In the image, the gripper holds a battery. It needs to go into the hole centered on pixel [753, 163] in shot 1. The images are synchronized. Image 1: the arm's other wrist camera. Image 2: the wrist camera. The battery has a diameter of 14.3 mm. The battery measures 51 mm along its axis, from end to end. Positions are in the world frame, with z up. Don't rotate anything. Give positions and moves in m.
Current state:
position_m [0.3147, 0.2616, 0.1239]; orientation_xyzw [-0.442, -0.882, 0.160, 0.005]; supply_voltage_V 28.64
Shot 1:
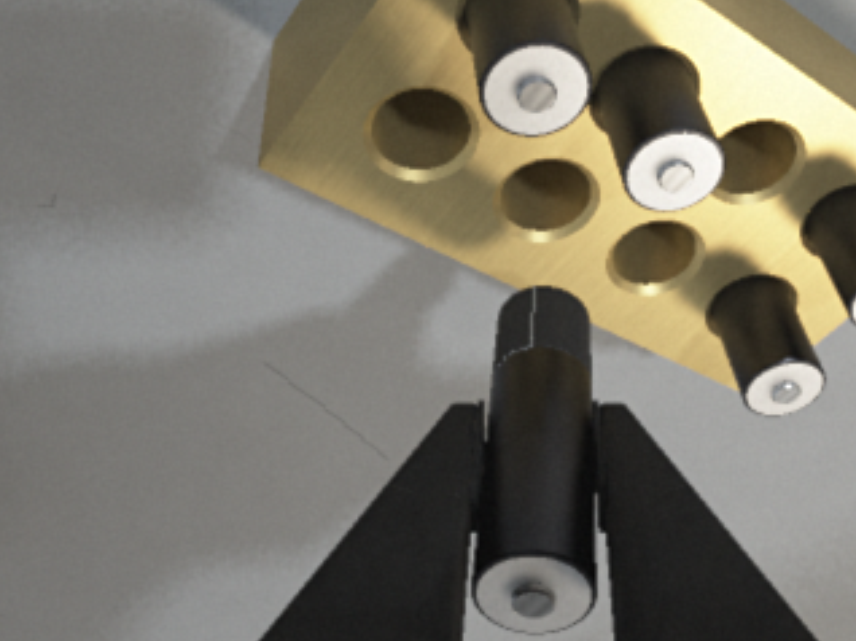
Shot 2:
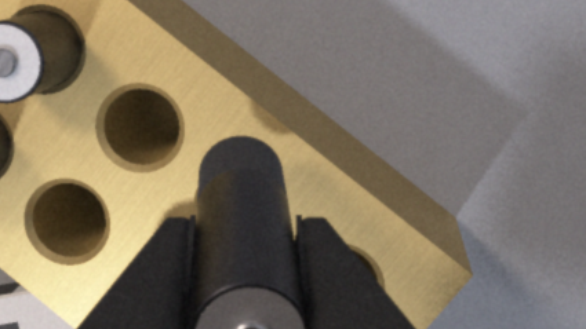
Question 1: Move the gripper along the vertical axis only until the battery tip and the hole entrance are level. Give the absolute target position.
[0.3147, 0.2616, 0.1077]
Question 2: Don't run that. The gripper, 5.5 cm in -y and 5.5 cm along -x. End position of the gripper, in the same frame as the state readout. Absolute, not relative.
[0.2597, 0.2066, 0.1239]
